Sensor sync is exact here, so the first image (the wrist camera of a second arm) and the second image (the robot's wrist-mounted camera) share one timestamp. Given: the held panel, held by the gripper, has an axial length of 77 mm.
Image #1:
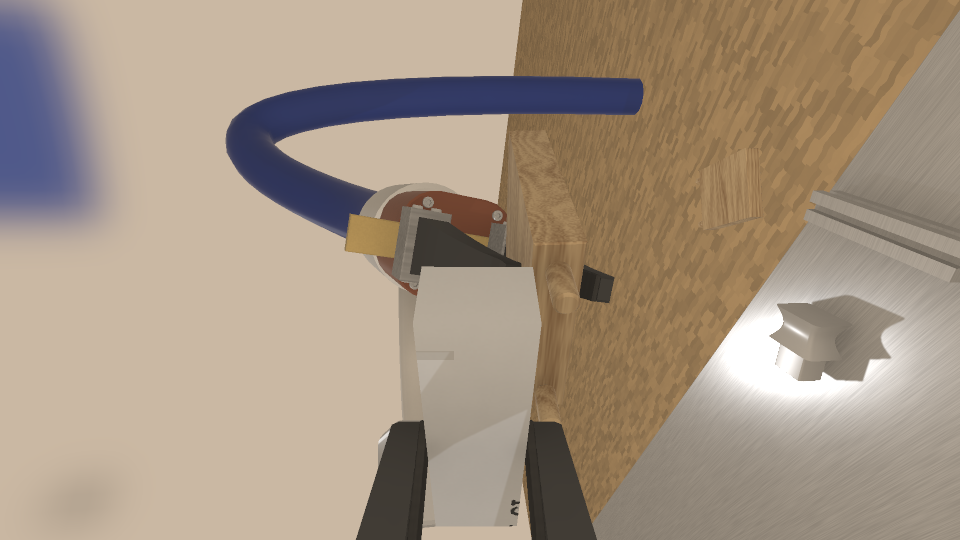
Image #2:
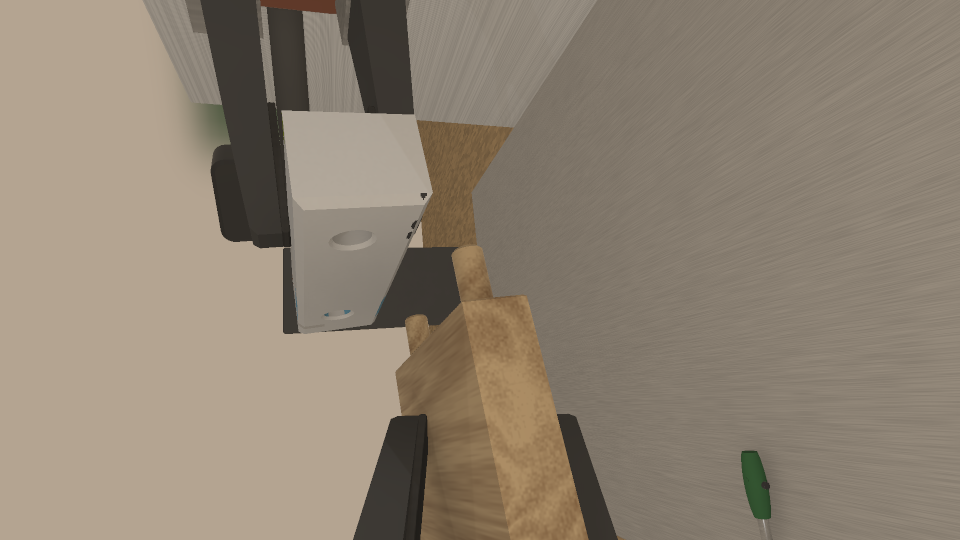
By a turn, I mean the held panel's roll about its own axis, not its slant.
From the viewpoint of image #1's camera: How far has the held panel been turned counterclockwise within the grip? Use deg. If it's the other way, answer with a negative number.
20.7
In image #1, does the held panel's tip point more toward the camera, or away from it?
toward
